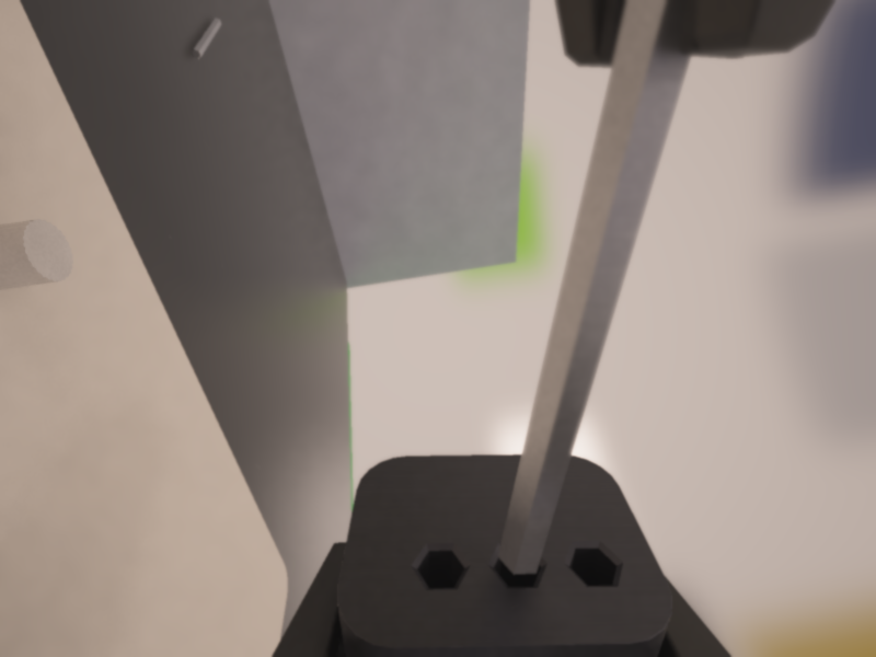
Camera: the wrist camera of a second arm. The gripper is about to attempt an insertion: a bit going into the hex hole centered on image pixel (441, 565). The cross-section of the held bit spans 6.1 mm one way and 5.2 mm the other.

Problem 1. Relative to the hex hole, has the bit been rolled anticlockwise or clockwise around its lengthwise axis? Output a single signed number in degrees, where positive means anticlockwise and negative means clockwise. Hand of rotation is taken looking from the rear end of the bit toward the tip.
5
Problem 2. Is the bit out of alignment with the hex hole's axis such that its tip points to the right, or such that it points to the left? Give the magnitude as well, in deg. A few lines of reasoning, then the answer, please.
Tip at [519, 557]
50 mm back along its center line: [620, 177]
If it were straight, that would be at [561, 171]
The difference has a component of 57.1 px to the right
At about 11.81 px/mm, that's 57.1 / 11.81 = 4.8 mm
Its rear end leans asin(4.8 / 50) = 6° that way, so its tip points to the left
Final answer: Left, 6°
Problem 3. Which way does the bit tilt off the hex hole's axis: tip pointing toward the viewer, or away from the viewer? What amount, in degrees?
Away, 1°
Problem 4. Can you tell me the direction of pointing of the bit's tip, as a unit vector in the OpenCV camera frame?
[-0.09, 0.88, 0.46]
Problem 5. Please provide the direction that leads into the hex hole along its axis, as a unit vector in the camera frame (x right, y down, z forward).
[0.00, 0.90, 0.43]
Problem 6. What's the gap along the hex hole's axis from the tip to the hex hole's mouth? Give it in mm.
2.5 mm
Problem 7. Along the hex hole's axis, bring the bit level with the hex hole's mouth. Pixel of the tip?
[517, 569]
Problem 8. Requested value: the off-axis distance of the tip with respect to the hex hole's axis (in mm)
10.6 mm
